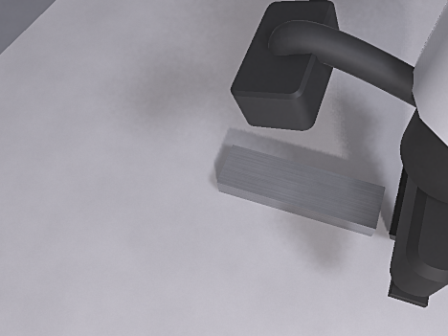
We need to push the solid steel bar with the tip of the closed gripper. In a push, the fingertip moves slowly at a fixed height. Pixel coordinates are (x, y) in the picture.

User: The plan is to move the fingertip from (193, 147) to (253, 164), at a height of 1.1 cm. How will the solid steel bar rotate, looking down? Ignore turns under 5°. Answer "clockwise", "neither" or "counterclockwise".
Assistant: neither
